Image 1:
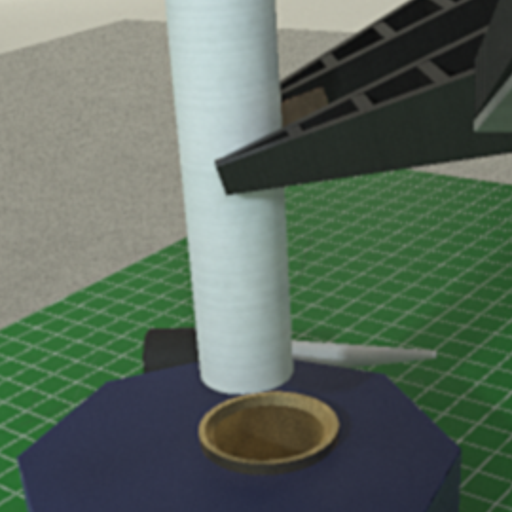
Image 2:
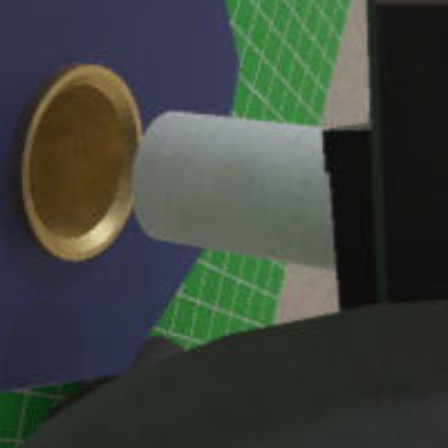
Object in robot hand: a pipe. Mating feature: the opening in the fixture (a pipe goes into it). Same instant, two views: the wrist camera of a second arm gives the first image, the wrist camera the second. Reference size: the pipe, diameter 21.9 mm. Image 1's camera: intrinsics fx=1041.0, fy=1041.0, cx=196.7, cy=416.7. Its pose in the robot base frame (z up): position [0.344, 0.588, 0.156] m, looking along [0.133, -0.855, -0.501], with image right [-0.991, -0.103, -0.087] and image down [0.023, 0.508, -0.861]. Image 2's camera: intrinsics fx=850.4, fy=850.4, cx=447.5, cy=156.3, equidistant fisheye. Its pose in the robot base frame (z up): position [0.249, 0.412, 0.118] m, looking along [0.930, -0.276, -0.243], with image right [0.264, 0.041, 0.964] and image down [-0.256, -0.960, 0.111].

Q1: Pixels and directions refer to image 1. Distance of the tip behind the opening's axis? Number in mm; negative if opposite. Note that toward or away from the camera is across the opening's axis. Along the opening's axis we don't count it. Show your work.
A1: Image 1: tip at [246, 371], opening at [268, 425]
Image 2: tip at [168, 175], opening at [87, 163]
Let g be the gap along the axis, d the offset away from image 1's camera, and s the offset to the right in image 1
s ≈ -4.2 mm
In image 1 it looks 13.2 mm out along the axis: 0.86 g + 0.51 d + 0.01 s = 13.2
In image 2 it looks 0.0 mm across the axis (down is positive): 0.9 d + 0.43 s = 0.0
Solving: g = 14.2 mm, d = 2.0 mm
Final answer: 2.0

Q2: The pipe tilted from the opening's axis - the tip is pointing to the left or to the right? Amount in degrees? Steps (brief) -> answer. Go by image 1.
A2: Tip at [246, 371]
50 mm back along its center line: [232, 165]
If it were straight, that would be at [232, 165]
The difference has a component of 0.0 px to the left
At about 4.68 px/mm, that's 0.0 / 4.68 = 0.0 mm
Its back end leans asin(0.0 / 50) = 0° that way
Final answer: 0°

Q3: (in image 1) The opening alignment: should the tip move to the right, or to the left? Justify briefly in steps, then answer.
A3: Tip at [246, 371], opening at [268, 425]
Gap along the axis ≈ 14.2 mm
Pushed straight in, it lands at [250, 422]
Its miss has a component of 17.4 px to the left
Scale that way ≈ 4.1 px/mm
Offset = 17.4 / 4.1 = 4.2 mm
Final answer: right
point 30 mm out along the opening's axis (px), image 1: [261, 313]
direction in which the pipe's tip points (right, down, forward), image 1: [0.09, 0.86, 0.50]
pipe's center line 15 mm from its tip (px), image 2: [245, 186]
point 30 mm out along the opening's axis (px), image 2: [236, 185]
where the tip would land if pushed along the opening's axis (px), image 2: [103, 166]

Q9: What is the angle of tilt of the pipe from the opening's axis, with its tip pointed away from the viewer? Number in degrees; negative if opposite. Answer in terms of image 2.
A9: 0

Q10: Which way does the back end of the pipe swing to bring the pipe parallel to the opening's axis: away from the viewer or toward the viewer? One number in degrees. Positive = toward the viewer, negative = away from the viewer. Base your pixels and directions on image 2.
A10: 0
